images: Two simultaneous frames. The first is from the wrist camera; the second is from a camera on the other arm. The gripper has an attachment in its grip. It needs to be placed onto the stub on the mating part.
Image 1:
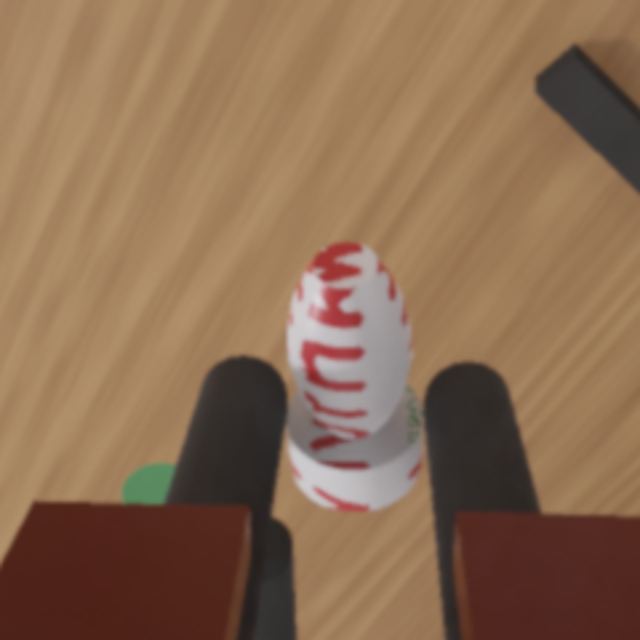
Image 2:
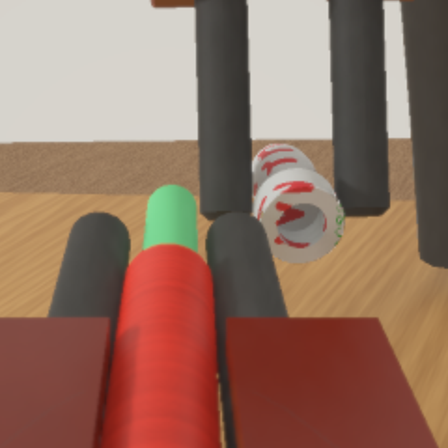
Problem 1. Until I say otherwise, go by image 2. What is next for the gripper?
Tilt the attachment's back end 3.3° right and 4.7° farther from the camera, pivoting on its leading end. Move the attachment 29.0 mm left and 9.6 mm closer to the camera. Then guide it straight on.
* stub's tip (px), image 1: [158, 490]
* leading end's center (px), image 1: [356, 459]
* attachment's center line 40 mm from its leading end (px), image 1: [345, 274]
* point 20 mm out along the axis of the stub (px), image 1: [147, 399]
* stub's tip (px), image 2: [172, 208]
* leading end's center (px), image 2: [302, 225]
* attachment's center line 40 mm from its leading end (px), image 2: [275, 162]
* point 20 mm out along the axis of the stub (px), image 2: [173, 180]
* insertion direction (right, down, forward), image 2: [-0.02, 0.38, -0.92]
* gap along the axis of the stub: 2.1 mm
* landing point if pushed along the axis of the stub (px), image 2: [303, 229]
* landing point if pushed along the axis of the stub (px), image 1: [356, 468]
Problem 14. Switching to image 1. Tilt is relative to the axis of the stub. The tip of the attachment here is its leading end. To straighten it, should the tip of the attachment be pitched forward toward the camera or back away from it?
The tip should be pitched forward toward the camera.
